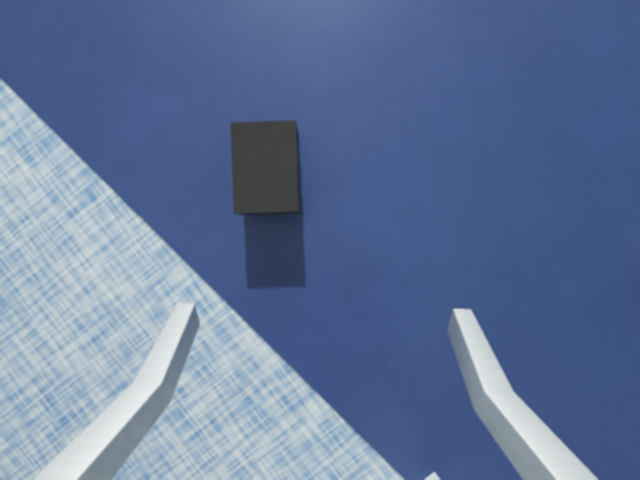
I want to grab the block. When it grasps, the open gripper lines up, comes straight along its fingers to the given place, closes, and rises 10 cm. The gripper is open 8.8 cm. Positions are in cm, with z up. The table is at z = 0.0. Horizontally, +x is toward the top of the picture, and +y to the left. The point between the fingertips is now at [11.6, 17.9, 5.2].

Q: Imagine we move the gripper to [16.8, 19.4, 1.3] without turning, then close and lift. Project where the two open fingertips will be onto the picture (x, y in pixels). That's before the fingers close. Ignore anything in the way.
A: [195, 183] and [387, 186]

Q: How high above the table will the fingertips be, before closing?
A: 1.3 cm

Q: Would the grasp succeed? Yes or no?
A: Yes

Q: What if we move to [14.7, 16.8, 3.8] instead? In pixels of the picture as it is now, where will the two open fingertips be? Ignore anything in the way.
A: [237, 227] and [464, 231]

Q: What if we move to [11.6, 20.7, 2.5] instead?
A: [155, 299] and [360, 303]
